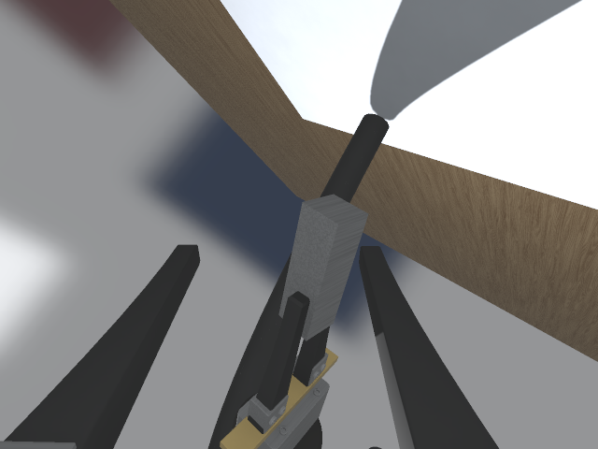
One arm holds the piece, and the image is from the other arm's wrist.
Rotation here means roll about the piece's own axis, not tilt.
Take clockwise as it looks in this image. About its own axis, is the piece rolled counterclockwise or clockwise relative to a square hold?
clockwise
